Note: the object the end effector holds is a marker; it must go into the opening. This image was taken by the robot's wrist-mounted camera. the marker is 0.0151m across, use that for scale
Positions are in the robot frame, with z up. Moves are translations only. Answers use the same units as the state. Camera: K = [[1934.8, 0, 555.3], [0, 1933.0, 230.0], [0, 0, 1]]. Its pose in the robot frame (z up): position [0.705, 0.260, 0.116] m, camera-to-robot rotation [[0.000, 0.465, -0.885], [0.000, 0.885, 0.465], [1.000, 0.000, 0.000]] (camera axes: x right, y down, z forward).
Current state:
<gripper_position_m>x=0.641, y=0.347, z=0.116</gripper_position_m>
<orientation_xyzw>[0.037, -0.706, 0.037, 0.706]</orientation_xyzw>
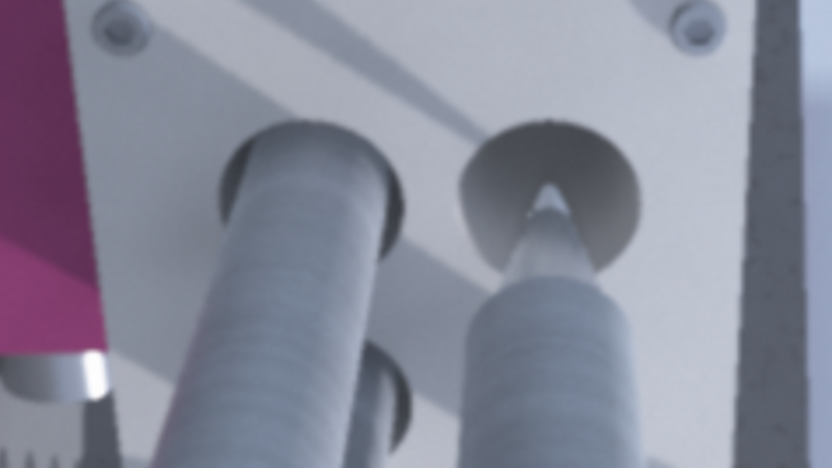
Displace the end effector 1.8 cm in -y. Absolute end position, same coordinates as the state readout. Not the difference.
x=0.641, y=0.329, z=0.116
